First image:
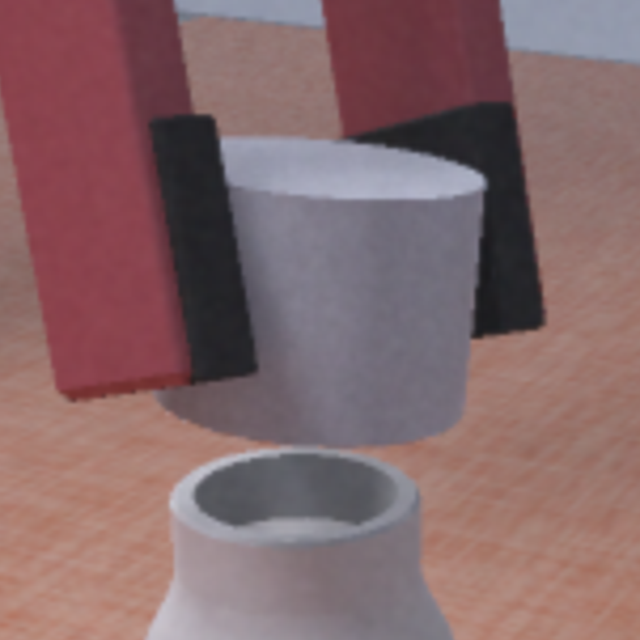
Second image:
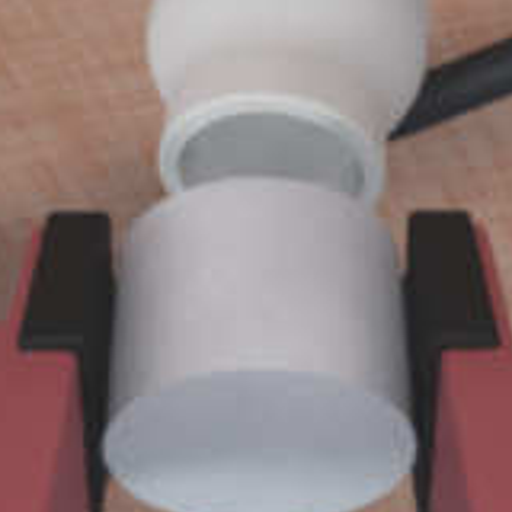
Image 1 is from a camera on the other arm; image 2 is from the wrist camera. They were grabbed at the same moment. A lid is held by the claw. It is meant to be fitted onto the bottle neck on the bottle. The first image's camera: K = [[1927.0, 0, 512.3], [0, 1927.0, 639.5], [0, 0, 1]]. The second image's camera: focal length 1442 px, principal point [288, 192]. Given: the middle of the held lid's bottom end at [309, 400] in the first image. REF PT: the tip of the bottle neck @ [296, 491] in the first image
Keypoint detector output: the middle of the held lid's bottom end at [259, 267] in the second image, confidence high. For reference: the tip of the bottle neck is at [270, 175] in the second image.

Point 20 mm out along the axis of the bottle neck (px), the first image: [291, 328]
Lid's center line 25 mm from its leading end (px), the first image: [322, 178]
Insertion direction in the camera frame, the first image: [-0.03, 0.89, 0.46]
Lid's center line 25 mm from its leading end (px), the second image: [259, 443]
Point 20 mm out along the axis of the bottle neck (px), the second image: [255, 302]
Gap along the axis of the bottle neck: 12.3 mm
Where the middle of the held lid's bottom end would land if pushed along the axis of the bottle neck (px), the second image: [268, 191]
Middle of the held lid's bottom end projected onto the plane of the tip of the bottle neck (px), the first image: [312, 500]
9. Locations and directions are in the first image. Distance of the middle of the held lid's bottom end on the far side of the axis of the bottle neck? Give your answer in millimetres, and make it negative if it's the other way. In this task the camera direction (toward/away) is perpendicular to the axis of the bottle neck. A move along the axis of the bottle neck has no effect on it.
-2.6
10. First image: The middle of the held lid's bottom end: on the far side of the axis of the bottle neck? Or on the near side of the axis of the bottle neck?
Near side
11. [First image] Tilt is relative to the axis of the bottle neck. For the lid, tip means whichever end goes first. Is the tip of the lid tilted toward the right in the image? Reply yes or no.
no
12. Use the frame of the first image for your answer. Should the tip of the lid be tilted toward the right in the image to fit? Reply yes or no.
yes
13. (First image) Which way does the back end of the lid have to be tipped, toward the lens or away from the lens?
Toward the lens
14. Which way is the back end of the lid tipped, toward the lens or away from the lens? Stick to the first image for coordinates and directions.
Away from the lens
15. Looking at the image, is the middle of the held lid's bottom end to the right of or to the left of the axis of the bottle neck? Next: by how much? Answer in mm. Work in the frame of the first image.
Right, 1.8 mm
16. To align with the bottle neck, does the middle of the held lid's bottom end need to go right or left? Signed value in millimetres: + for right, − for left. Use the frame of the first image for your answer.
-1.8
